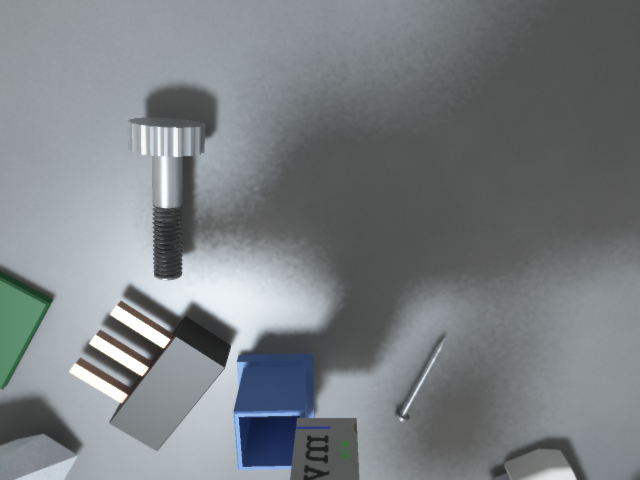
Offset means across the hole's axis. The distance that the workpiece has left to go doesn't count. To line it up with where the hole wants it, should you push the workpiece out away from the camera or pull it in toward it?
Push out

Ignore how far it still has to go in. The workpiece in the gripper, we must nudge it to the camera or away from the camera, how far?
Away from the camera, 2 mm.

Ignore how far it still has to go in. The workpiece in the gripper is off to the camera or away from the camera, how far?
To the camera, 2 mm.

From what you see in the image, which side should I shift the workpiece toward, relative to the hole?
The left

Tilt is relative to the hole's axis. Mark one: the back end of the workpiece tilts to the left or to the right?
left

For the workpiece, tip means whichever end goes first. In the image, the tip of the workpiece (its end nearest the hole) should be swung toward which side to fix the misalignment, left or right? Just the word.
left
